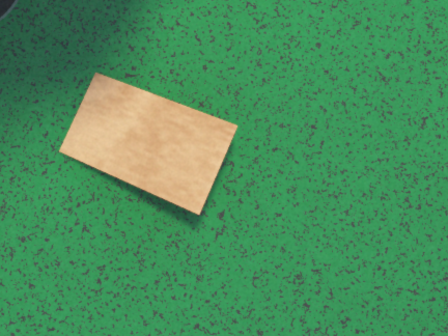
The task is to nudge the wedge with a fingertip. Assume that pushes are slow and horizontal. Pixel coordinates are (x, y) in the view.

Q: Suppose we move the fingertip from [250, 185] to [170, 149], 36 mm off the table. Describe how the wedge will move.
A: It slides along with almost no turn.
